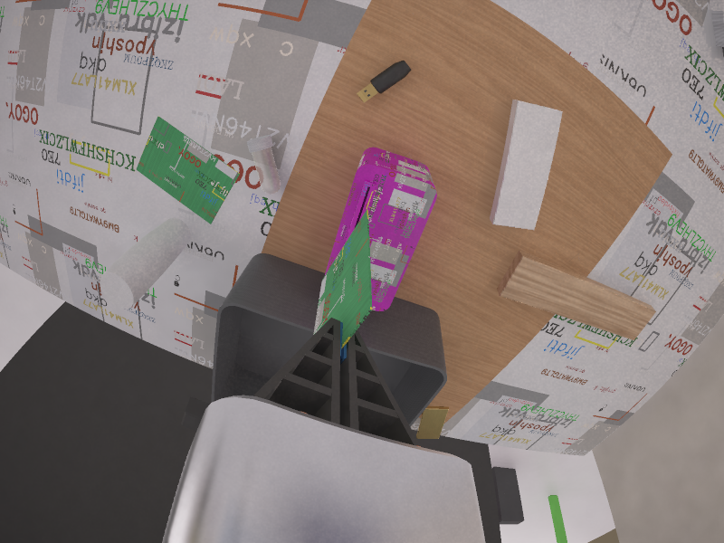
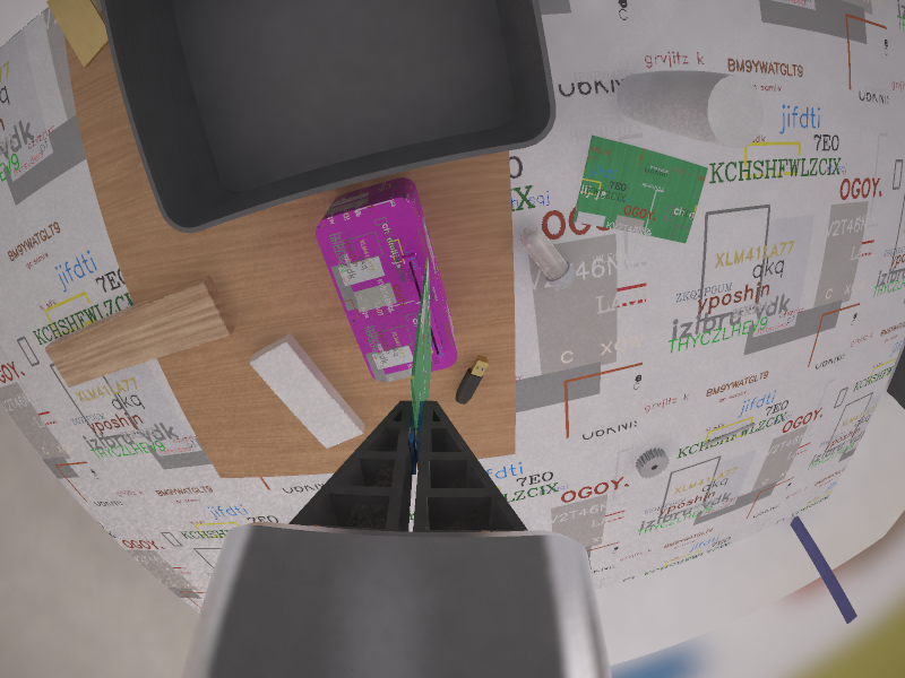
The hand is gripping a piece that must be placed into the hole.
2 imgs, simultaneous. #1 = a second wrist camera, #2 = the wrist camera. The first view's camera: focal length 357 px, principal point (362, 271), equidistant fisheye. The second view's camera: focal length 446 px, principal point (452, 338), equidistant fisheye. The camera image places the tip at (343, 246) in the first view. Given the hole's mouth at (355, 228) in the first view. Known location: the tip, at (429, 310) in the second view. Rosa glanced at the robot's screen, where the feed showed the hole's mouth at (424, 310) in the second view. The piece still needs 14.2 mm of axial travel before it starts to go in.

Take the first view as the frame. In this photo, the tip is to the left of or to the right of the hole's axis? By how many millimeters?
4 mm left
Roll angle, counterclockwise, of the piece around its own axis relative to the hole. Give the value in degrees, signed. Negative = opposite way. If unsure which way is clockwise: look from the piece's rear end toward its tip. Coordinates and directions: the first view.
-13.3
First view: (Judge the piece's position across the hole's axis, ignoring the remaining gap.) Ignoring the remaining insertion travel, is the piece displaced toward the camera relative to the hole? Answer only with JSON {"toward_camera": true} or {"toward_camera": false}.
{"toward_camera": false}
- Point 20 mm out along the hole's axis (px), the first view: (352, 243)
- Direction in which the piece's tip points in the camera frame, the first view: [0.00, -0.54, 0.84]
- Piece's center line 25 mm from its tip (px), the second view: (426, 339)
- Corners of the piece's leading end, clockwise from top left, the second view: (426, 259), (428, 259), (431, 355), (429, 355)
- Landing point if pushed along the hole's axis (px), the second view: (428, 296)
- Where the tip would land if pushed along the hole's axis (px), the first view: (346, 236)
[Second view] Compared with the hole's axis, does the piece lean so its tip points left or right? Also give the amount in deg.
4.7° right
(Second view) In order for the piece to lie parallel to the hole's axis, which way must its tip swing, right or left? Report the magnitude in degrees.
4.7° left
